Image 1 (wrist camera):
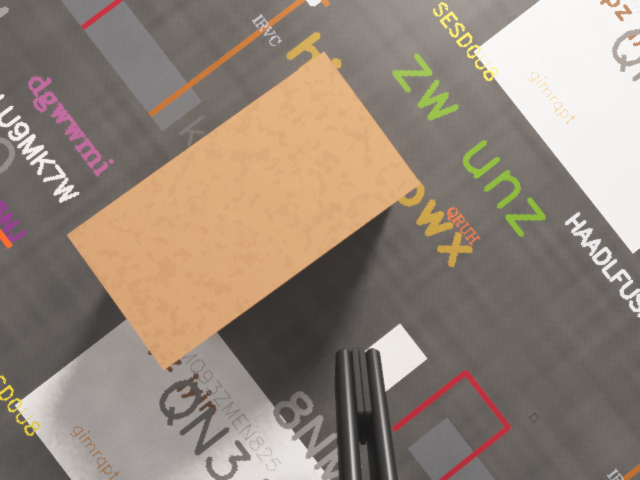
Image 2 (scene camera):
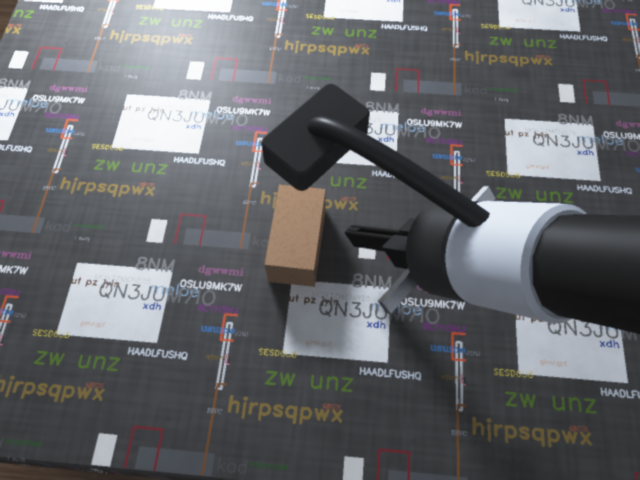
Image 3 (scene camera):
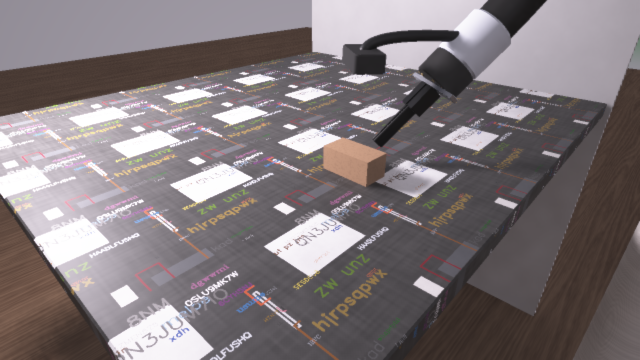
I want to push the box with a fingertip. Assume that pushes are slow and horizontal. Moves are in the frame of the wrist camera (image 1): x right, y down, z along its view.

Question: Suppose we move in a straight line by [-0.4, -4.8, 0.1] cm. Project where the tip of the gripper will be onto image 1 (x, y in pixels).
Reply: [341, 176]

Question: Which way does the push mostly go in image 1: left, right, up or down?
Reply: up

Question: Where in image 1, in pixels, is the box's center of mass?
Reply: [255, 215]

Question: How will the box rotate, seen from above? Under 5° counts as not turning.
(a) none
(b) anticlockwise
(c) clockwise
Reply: b

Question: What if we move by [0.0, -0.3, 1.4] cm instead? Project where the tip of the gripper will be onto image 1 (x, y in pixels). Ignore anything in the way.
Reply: [351, 339]

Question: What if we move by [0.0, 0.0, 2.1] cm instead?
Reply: [350, 345]

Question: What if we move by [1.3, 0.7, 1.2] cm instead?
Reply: [397, 376]

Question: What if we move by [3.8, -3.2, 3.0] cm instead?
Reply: [465, 240]

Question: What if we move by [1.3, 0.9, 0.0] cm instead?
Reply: [408, 400]

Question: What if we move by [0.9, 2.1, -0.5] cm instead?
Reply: [396, 457]
